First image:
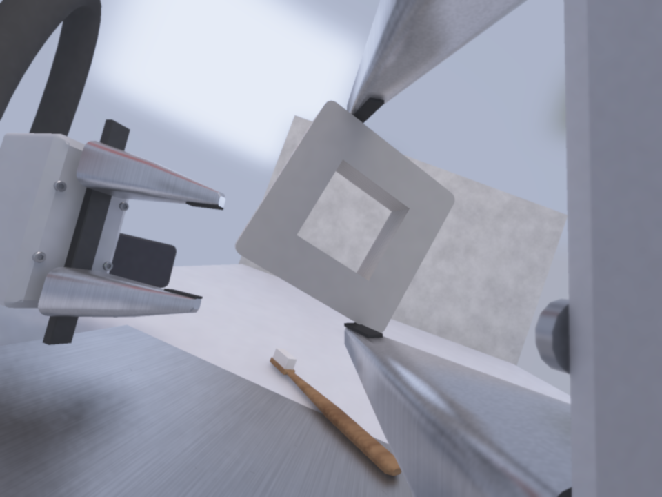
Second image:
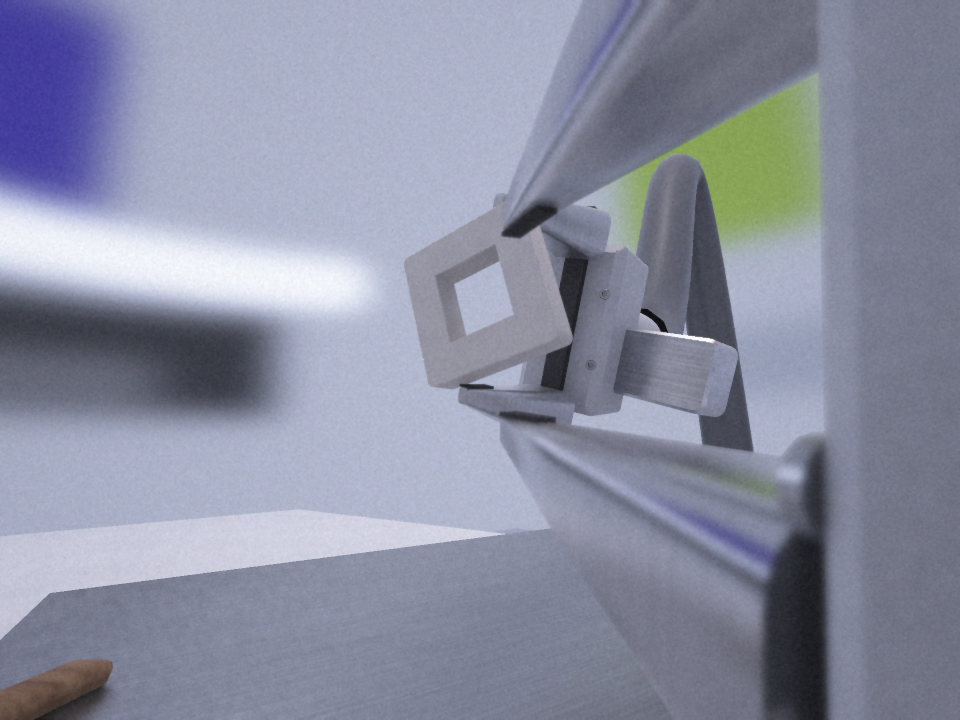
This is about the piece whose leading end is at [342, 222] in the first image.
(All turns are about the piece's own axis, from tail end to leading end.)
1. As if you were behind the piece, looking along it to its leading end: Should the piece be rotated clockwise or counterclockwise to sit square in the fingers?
counterclockwise

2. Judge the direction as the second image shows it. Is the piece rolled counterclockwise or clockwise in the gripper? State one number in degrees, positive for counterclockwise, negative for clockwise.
30
